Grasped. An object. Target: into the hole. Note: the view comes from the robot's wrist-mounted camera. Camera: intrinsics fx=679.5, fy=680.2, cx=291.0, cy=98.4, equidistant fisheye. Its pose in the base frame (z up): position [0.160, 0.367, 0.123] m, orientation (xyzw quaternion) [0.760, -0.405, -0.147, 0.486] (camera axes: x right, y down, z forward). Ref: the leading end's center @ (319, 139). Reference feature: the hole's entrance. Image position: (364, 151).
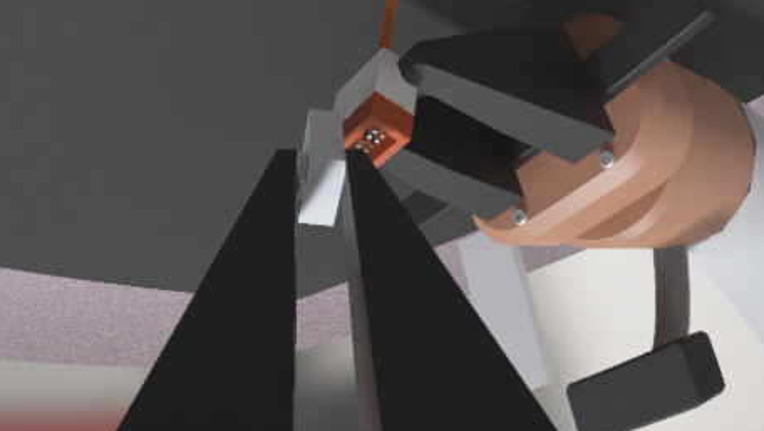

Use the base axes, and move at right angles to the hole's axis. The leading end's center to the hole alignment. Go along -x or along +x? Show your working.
Move right ≈ 9.8 mm, along [0.56, -0.73, 0.40]
Move to the far side ≈ 4.1 mm, along [-0.83, -0.49, 0.27]
x: 9.8 × 0.56 + 4.1 × -0.83 = 2.1 mm
So: +x
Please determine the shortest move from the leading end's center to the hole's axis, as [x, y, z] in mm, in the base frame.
[2.1, -9.1, 5.0]
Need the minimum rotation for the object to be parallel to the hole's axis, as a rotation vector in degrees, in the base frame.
[-3, -13, 7]
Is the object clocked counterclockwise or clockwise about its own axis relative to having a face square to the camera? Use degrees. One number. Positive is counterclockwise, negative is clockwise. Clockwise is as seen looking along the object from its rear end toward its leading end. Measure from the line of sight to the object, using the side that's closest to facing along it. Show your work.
Across its leading end, its midline runs from (304, 137) to (335, 140)
Square to the camera, that would run from (304, 139) to (335, 138)
So it's rolled about 11° clockwise
So: -11
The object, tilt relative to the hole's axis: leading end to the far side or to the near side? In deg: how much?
Far side, 10°
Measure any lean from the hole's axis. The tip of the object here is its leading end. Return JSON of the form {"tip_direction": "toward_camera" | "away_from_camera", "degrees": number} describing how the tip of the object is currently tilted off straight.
{"tip_direction": "away_from_camera", "degrees": 10}
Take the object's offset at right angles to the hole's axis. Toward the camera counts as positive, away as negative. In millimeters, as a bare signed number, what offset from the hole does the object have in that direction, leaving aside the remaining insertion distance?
4.1
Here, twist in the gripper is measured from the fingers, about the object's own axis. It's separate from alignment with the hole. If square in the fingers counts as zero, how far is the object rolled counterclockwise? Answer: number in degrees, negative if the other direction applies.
-8
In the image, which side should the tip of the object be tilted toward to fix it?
Right
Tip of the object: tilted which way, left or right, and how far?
11° to the left
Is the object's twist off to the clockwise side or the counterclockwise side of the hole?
counterclockwise
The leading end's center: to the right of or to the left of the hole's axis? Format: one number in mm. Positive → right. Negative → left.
-9.8
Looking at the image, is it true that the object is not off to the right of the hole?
Yes
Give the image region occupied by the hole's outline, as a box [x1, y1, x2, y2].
[331, 124, 397, 175]
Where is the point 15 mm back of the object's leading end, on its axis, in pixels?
(321, 186)
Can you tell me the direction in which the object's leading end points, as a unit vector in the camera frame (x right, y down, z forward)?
[0.01, -0.55, 0.83]
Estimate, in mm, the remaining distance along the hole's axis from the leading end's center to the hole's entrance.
3.3 mm
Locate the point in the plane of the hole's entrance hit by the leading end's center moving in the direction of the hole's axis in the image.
(322, 128)
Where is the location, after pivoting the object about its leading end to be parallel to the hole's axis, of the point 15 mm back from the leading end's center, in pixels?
(305, 193)
